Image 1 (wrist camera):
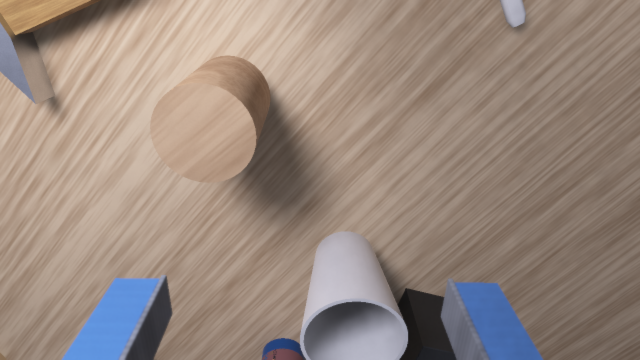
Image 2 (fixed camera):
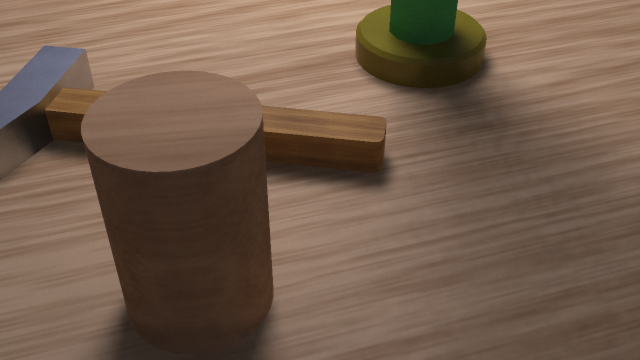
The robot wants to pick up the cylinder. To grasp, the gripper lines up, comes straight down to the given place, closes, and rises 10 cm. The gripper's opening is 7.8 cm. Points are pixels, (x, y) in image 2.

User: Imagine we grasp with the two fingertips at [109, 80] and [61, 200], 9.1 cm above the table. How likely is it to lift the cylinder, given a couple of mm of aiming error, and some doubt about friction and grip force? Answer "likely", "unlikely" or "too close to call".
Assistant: unlikely
